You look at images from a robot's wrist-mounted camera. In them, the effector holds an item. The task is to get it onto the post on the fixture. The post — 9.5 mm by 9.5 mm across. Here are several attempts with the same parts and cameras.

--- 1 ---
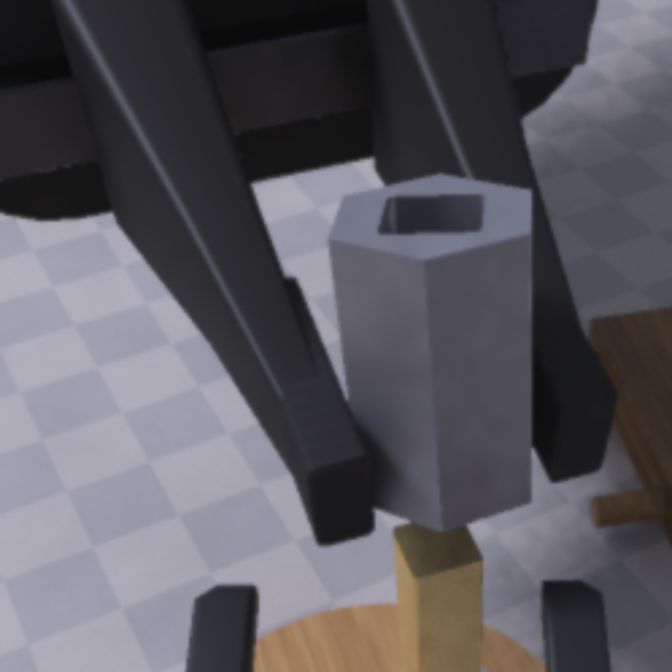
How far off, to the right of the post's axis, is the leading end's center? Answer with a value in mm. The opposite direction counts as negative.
1.6

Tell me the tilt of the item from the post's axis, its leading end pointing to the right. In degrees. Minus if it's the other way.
2

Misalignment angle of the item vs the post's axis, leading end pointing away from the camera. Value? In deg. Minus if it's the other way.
-11

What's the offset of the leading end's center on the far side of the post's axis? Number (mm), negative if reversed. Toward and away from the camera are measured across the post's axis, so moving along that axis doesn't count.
-4.3
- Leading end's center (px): [448, 477]
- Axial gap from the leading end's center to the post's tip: 15.8 mm

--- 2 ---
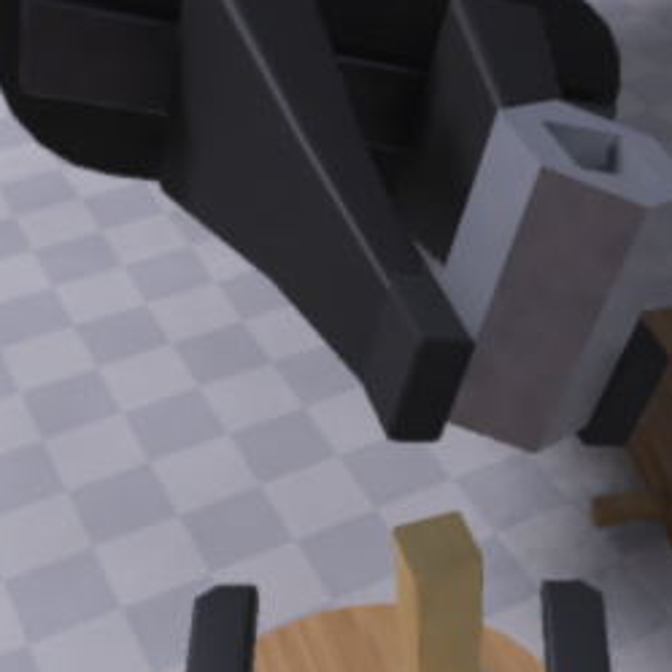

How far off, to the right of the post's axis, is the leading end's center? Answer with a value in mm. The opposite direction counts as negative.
7.7

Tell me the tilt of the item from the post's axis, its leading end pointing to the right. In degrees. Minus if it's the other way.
-18

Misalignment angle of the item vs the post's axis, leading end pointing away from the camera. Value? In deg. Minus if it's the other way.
-7

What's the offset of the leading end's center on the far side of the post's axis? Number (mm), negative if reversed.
6.8
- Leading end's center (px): [499, 396]
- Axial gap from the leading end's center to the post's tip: 18.4 mm

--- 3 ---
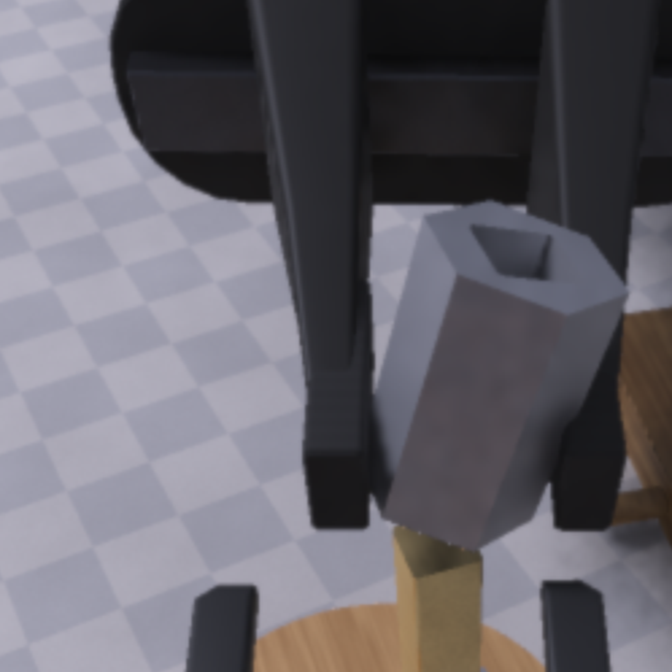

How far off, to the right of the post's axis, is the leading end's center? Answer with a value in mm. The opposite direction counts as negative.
1.0

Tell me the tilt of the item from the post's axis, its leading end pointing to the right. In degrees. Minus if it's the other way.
-16

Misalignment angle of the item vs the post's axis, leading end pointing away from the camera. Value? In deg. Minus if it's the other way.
-7

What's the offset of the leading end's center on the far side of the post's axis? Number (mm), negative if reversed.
-3.1
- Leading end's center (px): [444, 490]
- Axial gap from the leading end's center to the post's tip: 12.6 mm

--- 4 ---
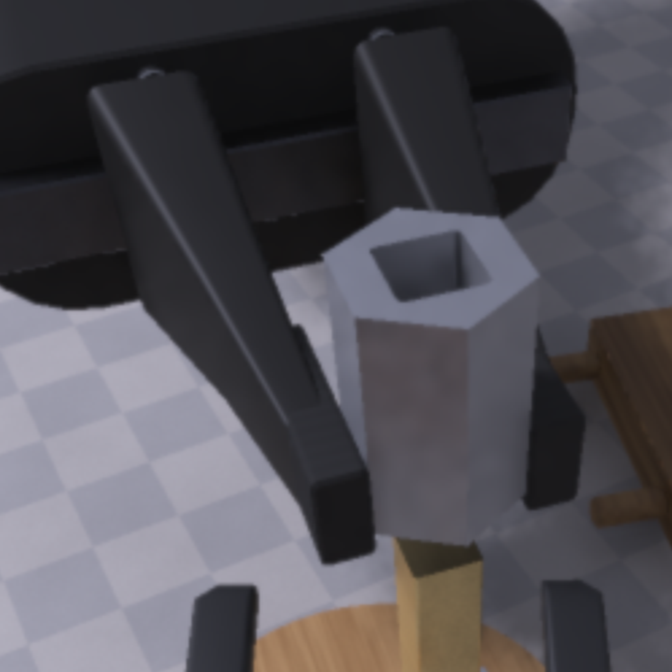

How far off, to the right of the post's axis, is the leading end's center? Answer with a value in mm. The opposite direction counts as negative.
0.0

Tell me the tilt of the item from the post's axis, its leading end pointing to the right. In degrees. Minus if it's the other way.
0

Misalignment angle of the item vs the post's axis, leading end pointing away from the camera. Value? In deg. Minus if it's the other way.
0

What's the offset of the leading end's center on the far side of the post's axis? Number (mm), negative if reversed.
0.0
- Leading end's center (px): [435, 485]
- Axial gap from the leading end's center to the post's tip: 10.5 mm

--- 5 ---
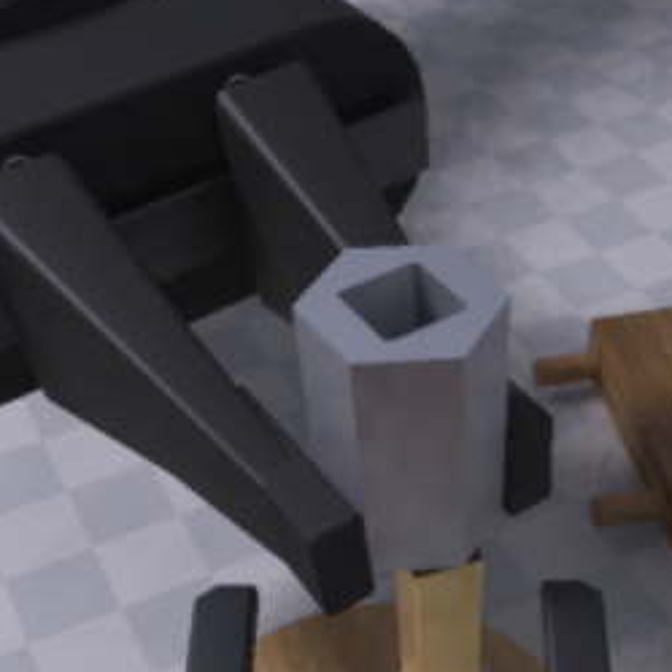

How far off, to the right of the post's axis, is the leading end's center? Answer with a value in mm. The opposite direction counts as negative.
-2.9

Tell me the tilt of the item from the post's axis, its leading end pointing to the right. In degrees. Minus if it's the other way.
0

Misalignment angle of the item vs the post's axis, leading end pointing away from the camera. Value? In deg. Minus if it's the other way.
0

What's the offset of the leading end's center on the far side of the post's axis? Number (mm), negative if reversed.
-2.0
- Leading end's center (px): [412, 512]
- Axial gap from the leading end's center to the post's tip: 7.8 mm

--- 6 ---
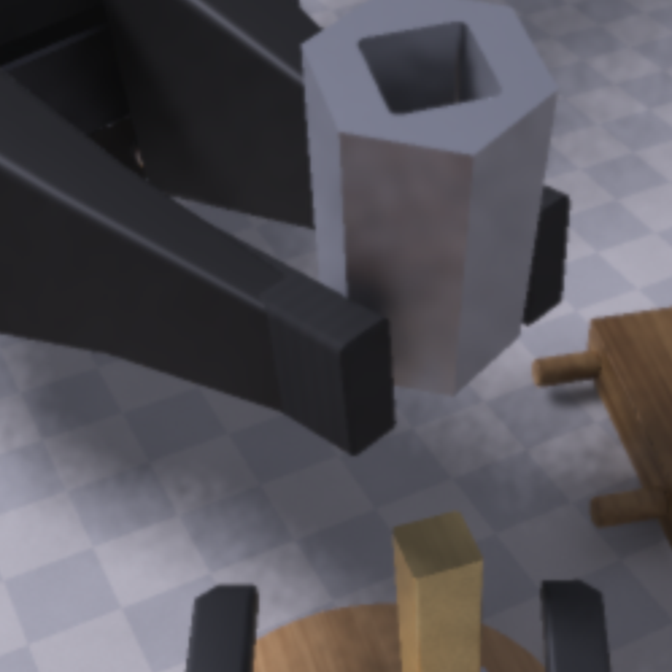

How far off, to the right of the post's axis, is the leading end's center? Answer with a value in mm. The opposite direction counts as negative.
-1.2

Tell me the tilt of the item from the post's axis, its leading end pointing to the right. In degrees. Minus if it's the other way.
-3

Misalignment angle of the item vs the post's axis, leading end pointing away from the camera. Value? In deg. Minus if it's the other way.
11

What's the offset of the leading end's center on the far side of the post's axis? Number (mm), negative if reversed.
3.9
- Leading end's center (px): [419, 321]
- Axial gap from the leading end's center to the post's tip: 31.3 mm

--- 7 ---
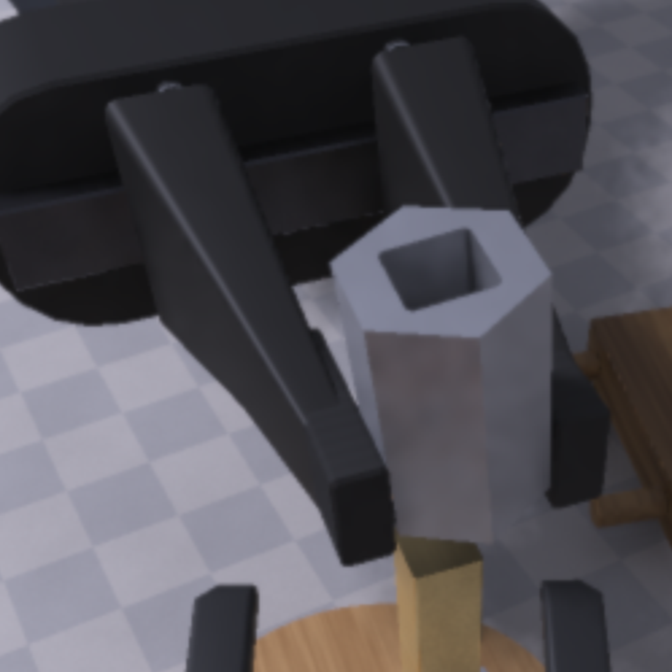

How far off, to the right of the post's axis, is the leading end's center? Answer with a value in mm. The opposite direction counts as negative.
2.9

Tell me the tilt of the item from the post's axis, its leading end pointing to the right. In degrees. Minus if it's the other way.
4

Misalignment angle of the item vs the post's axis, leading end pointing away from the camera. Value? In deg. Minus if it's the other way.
4

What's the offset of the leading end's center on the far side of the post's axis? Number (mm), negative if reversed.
-0.6
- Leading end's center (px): [459, 479]
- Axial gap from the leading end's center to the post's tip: 11.8 mm
